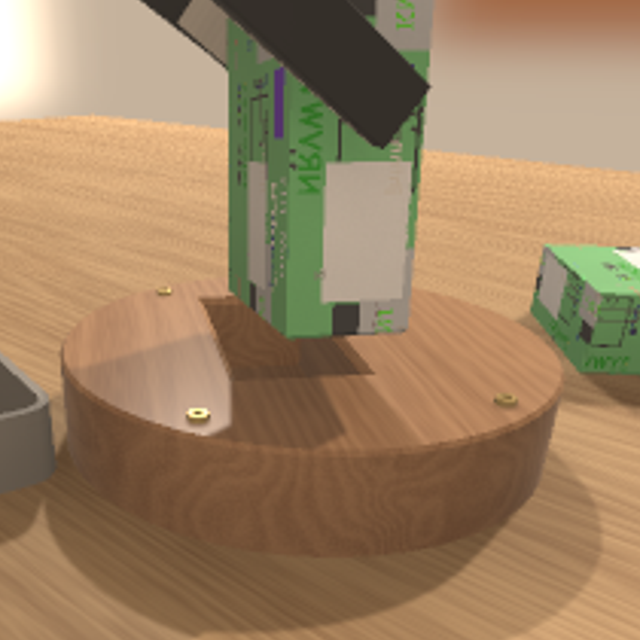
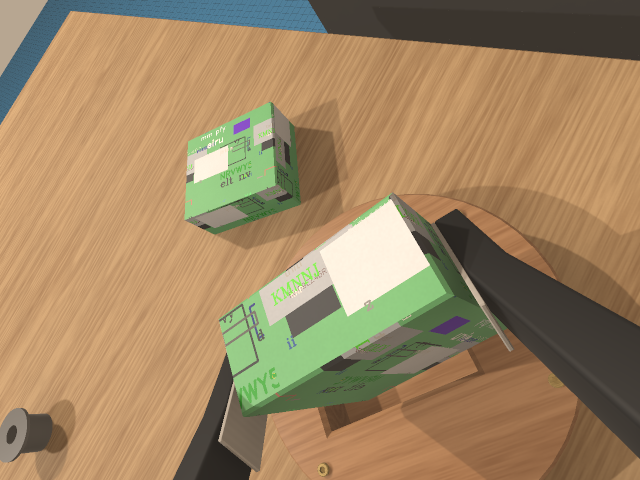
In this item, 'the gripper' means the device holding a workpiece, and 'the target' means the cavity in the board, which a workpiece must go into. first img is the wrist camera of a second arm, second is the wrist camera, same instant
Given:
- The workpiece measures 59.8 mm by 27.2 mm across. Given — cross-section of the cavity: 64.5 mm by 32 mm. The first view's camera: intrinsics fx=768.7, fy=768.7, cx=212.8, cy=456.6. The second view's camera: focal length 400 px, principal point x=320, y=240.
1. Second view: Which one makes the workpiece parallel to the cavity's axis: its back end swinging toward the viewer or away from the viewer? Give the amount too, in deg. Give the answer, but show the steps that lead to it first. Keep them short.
If it were straight, the workpiece would be seen about 16° from end-on
It's seen about 21° from end-on
Its back end leans 21 - 16 = 5° away from the viewer, so its leading end points toward the viewer
=> toward, 5°
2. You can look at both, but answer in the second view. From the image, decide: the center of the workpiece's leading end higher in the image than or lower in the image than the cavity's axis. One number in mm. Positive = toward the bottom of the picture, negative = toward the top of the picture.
-16.0
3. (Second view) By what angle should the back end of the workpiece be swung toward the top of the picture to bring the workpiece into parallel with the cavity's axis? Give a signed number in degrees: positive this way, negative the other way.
5
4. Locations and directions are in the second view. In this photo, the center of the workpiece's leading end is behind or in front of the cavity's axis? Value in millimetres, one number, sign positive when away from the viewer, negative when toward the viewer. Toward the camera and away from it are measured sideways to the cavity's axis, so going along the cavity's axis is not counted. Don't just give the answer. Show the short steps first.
The second view: leading end at x=418, y=330, cavity at x=383, y=363
The first view: leading end at x=306, y=311, cavity at x=274, y=330
Let g be the gap along the axis, d the offset away from the second view's camera, and s the offset downward in the second view
s ≈ -16.0 mm
In the second view it looks -11.3 mm out along the axis: 0.33 g + 0.93 d + 0.13 s = -11.3
In the first view it looks 5.1 mm out along the axis: 0.95 g + 0.29 d + 0.15 s = 5.1
Solving: g = 12.2 mm, d = -14.3 mm
=> -14.3
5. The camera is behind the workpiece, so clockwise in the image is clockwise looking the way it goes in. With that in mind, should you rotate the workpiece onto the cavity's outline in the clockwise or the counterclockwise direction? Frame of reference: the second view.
Rotate it in the clockwise direction.
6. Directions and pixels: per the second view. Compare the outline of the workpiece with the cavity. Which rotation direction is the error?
Counterclockwise
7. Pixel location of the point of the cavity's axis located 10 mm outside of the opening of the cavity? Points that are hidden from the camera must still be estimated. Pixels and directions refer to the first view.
x=276, y=295
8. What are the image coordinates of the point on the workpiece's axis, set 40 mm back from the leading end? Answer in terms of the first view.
x=312, y=136
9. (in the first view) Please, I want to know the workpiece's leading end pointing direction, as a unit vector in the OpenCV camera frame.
[0.01, 0.93, 0.37]
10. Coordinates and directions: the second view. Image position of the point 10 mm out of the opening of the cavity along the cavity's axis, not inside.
x=374, y=361
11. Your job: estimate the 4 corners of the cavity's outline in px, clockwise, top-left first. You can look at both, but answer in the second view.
x=306, y=357, x=437, y=293, x=477, y=370, x=329, y=432
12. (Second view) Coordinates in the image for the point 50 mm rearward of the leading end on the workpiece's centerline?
x=351, y=317
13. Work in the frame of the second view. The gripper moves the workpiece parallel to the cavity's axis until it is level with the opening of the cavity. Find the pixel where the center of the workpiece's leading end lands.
x=426, y=334
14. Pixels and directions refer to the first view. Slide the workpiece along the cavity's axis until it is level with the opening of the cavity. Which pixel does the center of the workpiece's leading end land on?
x=303, y=357
